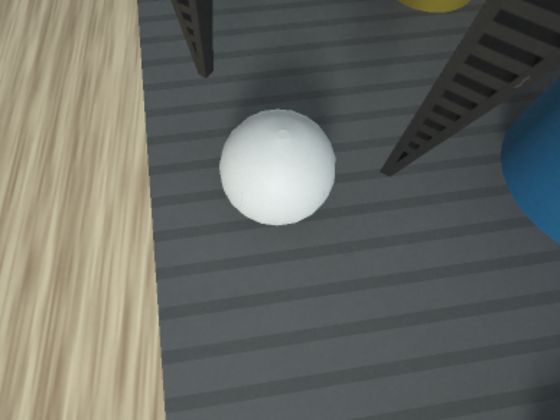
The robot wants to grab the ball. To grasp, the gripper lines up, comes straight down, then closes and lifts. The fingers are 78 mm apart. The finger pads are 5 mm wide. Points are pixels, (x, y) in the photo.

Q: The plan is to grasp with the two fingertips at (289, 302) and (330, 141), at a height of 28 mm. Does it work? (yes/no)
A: no
